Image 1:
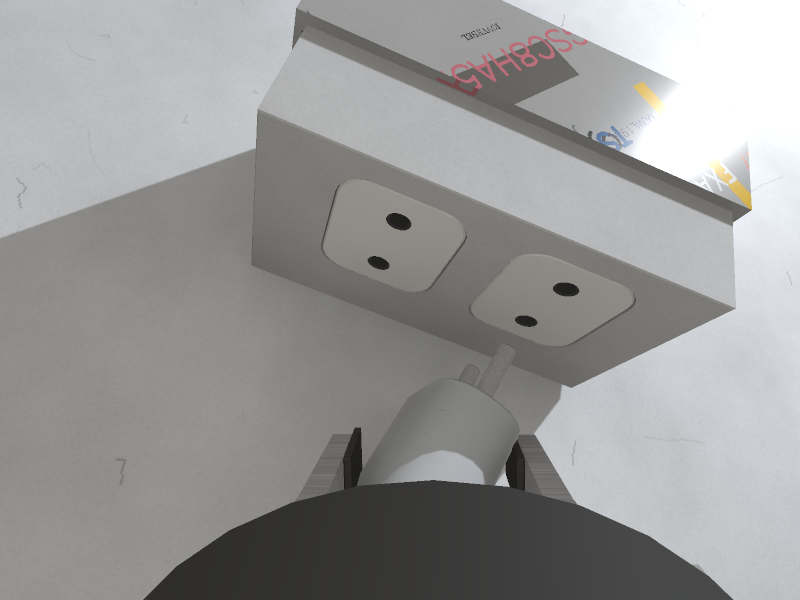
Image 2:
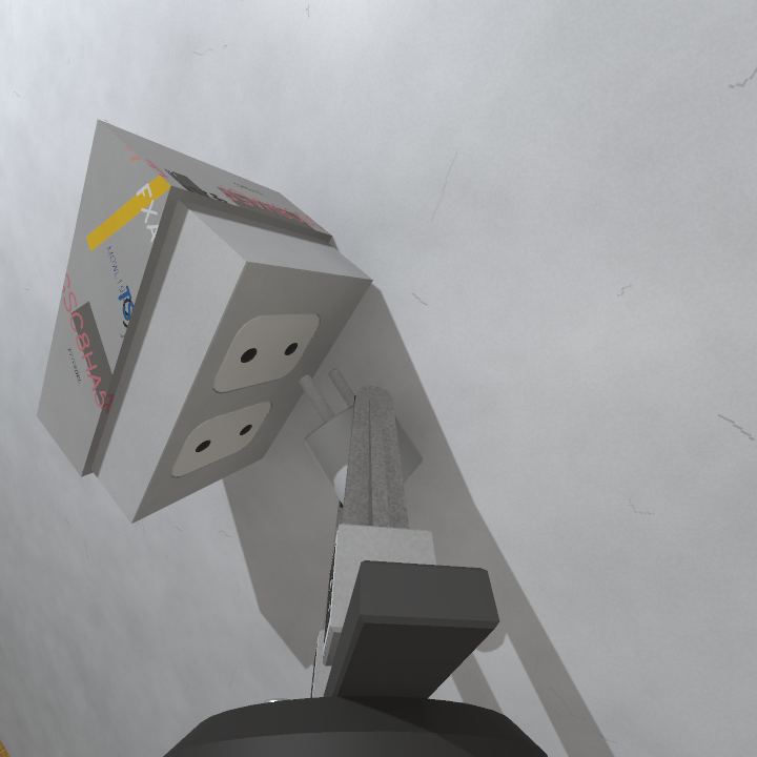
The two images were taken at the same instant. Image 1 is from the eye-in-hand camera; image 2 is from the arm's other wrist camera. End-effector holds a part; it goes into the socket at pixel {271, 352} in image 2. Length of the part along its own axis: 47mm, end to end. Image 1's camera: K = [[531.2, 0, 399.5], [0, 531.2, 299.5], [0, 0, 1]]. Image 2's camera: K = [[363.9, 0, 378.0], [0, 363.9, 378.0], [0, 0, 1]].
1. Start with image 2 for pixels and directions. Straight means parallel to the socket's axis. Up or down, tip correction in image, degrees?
Down 13°
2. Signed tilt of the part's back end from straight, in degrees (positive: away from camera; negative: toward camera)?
+8°
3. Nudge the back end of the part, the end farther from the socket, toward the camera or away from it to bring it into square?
Toward the camera
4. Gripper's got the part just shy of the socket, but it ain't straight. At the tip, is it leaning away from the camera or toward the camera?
Toward
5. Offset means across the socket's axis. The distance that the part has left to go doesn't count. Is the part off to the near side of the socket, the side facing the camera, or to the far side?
far
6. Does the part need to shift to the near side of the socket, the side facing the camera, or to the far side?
near
